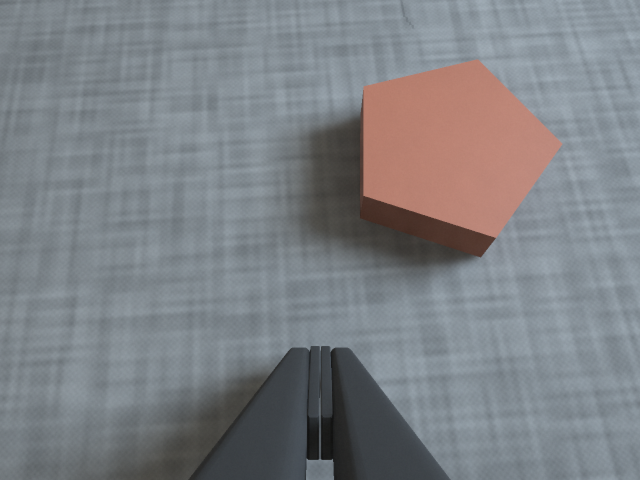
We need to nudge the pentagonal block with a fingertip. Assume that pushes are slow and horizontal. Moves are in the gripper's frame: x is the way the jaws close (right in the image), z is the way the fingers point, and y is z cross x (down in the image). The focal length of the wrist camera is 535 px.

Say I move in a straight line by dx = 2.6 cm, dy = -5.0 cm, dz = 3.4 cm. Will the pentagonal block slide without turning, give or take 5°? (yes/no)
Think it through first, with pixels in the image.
The push goes from (320, 363) to (408, 159).
In the image, it goes mostly up.
The center of mass is at (446, 154). Projected to the push's height, it's at (444, 159).
The push's line passes left of the center of mass.
Pushing up, left of the center of mass, turns it clockwise.
Answer: no

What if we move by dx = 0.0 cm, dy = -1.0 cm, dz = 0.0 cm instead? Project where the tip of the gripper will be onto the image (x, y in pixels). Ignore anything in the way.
(320, 325)
